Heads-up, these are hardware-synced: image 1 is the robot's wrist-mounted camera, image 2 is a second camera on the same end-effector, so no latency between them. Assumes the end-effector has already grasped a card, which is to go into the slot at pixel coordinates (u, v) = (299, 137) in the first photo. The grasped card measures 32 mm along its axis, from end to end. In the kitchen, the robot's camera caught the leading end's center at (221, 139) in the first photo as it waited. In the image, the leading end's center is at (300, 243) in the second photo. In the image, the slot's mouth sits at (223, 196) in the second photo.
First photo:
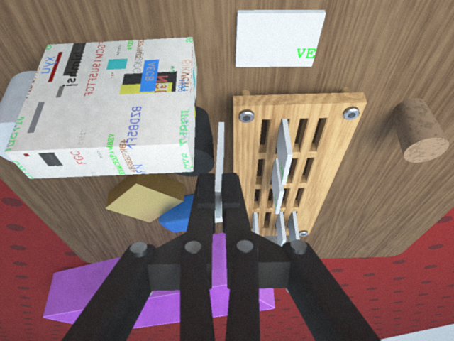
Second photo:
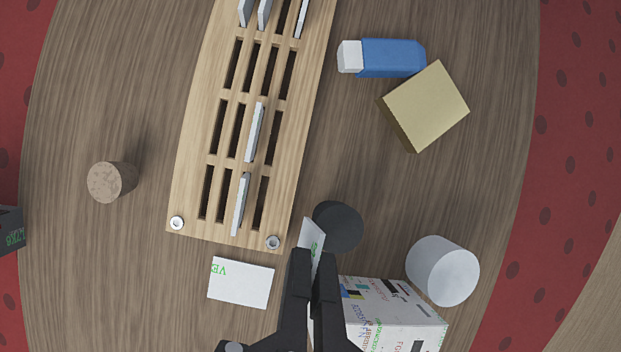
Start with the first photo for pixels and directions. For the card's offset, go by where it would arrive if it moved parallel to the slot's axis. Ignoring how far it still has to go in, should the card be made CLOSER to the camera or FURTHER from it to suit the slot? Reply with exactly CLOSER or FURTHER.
FURTHER
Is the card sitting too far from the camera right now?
No
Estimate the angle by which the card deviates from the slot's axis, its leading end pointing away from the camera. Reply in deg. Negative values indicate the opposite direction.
-1.9
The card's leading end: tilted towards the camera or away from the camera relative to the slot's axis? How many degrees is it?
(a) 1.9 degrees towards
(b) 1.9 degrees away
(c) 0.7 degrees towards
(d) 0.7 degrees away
a
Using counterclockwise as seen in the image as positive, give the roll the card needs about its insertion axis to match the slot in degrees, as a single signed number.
1.7
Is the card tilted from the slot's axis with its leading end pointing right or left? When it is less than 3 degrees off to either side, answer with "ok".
Right
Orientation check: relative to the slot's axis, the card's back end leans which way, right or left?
Left
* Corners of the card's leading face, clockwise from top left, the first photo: (218, 121), (224, 121), (223, 154), (219, 154)
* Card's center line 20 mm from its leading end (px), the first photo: (219, 179)
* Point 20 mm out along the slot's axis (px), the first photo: (305, 171)
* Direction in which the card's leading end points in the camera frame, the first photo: [0.04, -0.85, 0.52]
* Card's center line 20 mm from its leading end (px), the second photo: (308, 256)
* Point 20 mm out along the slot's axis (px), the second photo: (216, 203)
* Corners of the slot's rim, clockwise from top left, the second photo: (224, 167), (232, 169), (223, 223), (215, 222)
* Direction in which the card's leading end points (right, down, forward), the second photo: [-0.19, -0.06, 0.98]
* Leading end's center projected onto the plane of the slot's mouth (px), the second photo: (298, 237)
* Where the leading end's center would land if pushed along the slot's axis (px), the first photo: (221, 122)
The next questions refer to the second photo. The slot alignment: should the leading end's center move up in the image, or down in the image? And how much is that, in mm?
20 mm up
